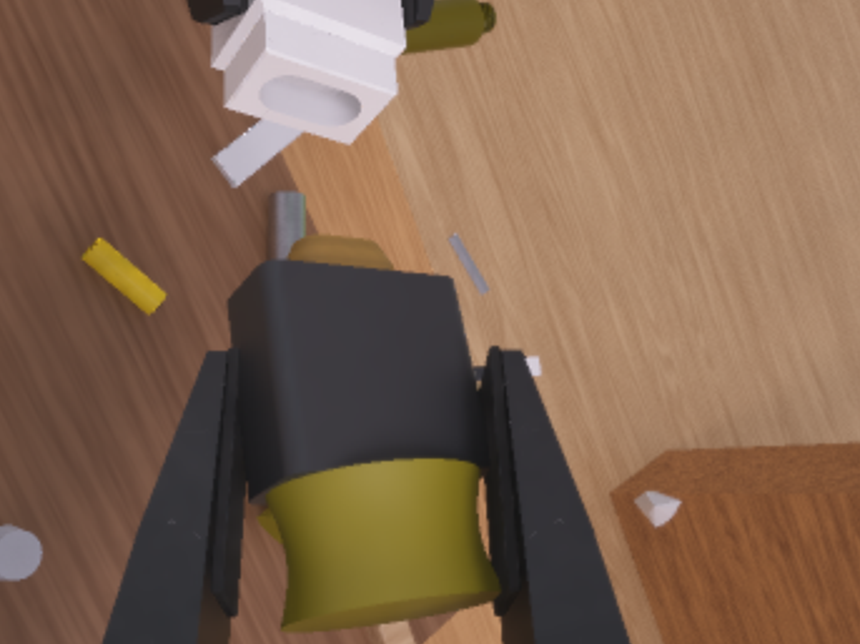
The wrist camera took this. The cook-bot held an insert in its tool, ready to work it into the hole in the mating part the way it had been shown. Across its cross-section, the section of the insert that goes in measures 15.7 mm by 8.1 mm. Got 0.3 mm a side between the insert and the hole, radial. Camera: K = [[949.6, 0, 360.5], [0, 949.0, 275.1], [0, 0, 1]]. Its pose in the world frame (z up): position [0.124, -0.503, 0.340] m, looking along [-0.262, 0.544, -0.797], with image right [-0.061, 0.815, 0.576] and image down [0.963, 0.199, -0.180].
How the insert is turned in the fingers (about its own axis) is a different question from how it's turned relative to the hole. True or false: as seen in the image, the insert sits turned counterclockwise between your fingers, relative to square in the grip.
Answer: False
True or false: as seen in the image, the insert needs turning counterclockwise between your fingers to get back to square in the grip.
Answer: True
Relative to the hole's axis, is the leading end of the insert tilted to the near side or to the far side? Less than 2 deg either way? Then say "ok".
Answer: near side
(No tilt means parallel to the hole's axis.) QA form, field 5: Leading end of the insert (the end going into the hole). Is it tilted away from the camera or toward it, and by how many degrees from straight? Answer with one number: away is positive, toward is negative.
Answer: -3°
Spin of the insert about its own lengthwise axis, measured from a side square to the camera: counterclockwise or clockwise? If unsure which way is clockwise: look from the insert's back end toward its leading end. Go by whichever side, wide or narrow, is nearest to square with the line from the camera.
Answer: clockwise
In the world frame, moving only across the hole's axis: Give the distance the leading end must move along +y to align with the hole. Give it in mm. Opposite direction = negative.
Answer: +0.4
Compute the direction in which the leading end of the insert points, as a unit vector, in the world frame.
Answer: [-0.96, -0.08, -0.27]
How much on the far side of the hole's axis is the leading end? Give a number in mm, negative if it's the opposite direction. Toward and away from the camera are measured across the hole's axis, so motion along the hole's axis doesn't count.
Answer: -3.7
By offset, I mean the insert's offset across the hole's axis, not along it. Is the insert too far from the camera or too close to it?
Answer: Too close to the camera, by 3.7 mm.
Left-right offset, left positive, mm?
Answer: -2.2 mm
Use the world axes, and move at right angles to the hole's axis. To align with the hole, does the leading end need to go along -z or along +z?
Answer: -z
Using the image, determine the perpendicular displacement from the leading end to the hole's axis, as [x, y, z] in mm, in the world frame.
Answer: [1.1, 0.4, -4.2]
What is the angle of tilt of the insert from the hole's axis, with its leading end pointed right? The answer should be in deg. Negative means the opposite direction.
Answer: -5
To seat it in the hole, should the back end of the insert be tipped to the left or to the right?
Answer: left
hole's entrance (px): (311, 101)
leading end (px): (335, 248)
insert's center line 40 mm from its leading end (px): (386, 552)
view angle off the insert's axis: 63 deg
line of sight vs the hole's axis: 51 deg
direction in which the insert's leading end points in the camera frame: [-0.16, -0.89, 0.42]
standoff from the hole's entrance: 27.9 mm
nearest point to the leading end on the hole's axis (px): (320, 262)
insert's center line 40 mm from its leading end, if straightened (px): (355, 552)
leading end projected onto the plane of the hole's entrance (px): (324, 84)
